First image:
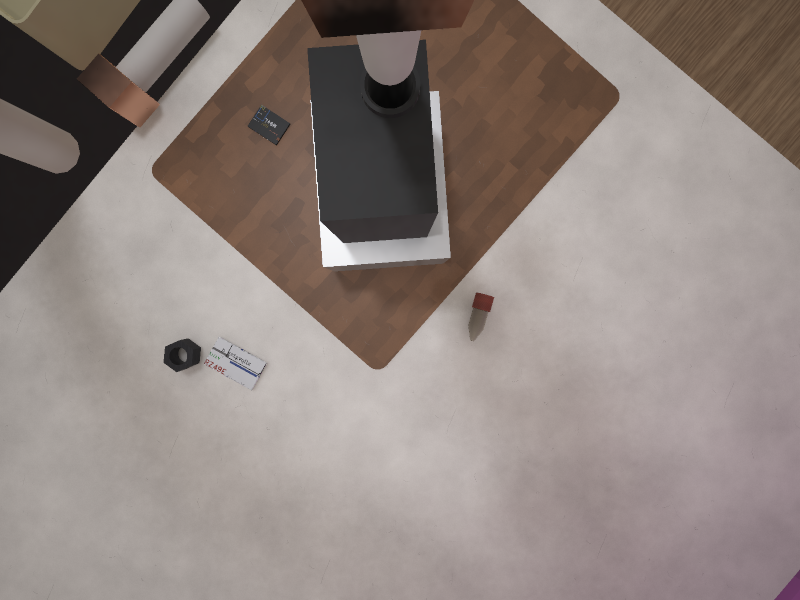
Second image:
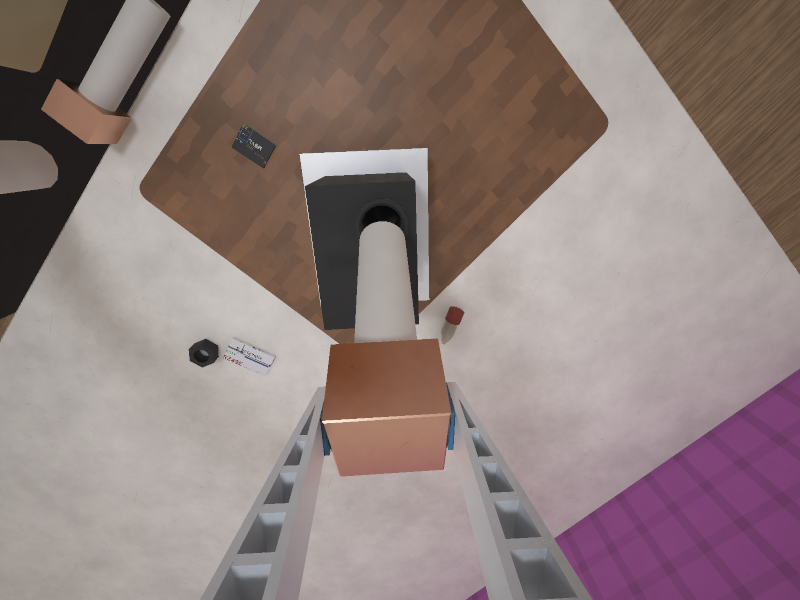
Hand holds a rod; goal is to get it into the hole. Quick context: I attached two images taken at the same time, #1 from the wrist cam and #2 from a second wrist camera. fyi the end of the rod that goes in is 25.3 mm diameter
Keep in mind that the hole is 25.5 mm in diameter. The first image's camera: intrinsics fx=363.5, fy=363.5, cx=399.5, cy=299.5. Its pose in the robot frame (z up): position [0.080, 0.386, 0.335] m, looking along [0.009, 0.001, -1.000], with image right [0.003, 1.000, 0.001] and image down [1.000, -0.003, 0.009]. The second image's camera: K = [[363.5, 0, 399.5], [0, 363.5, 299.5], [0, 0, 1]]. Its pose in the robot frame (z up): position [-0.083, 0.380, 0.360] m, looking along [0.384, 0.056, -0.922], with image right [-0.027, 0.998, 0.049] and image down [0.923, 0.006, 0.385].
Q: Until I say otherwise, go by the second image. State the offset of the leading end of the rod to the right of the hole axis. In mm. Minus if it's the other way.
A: 0.2
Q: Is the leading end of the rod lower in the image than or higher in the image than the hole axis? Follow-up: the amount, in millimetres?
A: 2.7 mm lower
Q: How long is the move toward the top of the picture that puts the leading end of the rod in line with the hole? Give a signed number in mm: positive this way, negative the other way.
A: 2.7
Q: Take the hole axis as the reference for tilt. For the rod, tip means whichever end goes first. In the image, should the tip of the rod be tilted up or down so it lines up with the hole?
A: down
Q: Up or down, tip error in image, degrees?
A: Up 19°
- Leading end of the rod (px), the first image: [389, 54]
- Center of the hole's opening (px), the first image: [390, 84]
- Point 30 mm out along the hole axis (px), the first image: [388, 46]
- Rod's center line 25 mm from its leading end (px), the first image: [388, 36]
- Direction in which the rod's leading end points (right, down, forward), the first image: [-0.02, -0.34, 0.94]
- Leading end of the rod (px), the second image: [382, 241]
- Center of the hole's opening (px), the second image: [381, 226]
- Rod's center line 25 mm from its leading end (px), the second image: [383, 268]
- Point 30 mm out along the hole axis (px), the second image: [382, 237]
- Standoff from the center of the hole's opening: 28.3 mm
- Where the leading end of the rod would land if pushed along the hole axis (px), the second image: [382, 230]
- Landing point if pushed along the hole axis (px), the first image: [390, 89]
